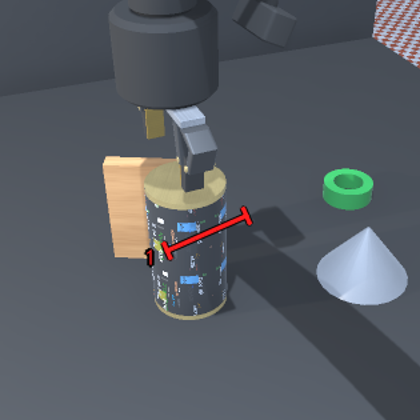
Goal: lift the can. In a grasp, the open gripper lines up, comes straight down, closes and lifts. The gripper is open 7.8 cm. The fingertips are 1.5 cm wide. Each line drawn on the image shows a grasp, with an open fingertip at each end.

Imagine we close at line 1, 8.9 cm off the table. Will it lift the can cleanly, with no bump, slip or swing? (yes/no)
no
